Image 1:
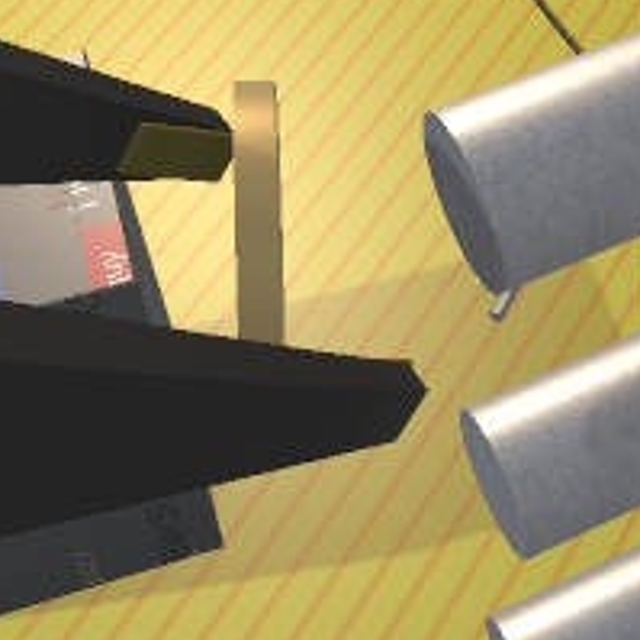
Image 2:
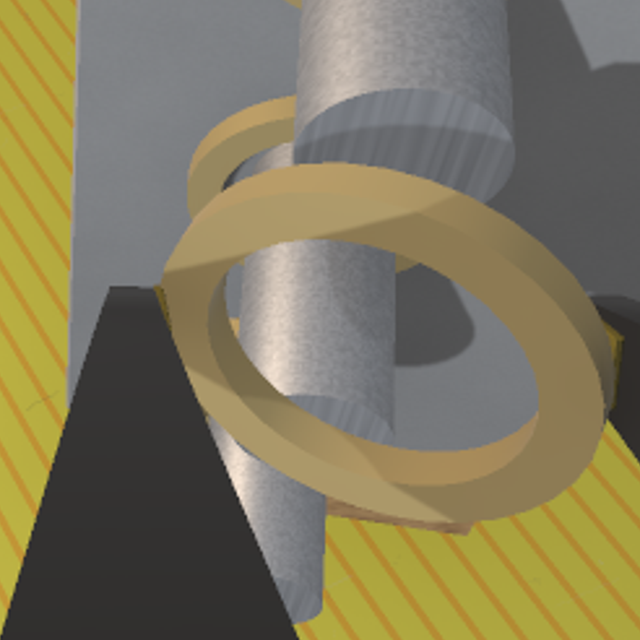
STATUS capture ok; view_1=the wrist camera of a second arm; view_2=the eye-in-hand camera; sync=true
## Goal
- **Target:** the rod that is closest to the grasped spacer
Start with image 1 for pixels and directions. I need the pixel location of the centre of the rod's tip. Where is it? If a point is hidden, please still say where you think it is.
(462, 204)
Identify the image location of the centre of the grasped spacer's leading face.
(280, 270)
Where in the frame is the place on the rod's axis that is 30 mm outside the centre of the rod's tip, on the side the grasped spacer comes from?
(202, 307)
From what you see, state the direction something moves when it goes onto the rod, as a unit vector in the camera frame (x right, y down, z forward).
[0.89, -0.35, 0.30]
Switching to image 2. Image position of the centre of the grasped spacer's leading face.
(378, 336)
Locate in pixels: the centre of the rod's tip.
(400, 161)
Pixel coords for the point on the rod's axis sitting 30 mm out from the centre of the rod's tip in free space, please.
(400, 416)
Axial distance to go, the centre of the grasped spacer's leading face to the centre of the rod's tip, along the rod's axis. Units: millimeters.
21 mm
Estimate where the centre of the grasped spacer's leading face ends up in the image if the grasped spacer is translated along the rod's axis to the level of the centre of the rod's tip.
(381, 167)
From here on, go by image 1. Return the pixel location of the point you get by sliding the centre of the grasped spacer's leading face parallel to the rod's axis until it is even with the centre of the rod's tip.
(456, 200)
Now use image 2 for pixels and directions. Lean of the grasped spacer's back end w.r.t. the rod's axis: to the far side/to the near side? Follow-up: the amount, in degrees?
Near side, 12°
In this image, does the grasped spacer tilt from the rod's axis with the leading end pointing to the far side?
Yes
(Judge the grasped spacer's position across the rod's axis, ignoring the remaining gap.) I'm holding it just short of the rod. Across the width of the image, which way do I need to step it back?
To the right.
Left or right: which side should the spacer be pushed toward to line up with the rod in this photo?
right
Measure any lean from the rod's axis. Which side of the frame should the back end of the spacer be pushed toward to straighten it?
Right
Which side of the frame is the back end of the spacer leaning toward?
Left
